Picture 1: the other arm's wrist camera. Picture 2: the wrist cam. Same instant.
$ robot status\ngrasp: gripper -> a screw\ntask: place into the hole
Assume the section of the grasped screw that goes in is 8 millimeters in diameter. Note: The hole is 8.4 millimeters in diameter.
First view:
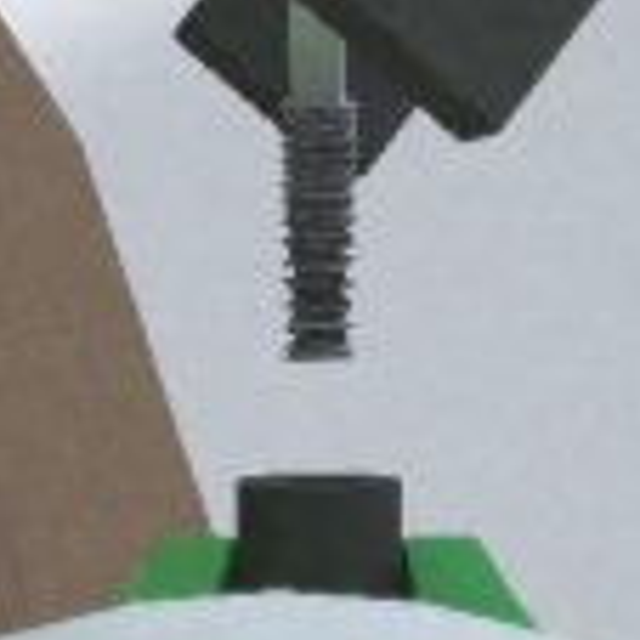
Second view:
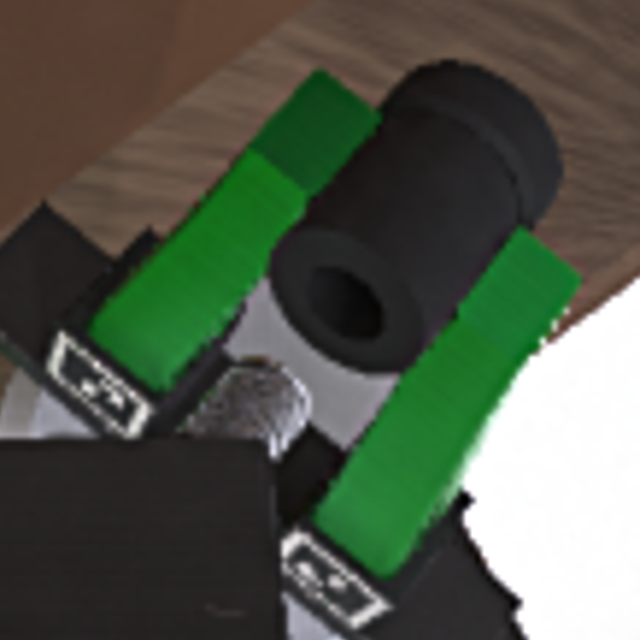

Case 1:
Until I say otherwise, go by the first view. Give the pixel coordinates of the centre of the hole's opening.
[319, 480]
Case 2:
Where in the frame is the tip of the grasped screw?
[319, 360]
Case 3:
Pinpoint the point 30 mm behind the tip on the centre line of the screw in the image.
[318, 51]
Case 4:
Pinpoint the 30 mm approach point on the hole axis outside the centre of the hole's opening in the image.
[318, 173]
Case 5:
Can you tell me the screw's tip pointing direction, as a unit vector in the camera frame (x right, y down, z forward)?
[0.00, 1.00, 0.05]
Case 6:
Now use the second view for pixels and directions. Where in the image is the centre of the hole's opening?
[344, 304]
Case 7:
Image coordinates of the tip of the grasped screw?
[274, 389]
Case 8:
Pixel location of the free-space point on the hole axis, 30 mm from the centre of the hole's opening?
[149, 536]
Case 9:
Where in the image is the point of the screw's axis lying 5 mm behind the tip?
[242, 427]
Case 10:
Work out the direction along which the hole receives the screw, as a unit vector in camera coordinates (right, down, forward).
[0.61, -0.56, 0.56]
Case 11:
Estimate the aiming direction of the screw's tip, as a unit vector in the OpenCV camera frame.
[0.61, -0.56, 0.56]
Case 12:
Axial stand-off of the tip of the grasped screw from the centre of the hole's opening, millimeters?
12 mm
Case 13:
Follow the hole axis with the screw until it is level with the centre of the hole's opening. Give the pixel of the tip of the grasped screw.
[344, 304]
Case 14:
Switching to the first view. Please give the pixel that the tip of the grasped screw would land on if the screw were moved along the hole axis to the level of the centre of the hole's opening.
[319, 480]
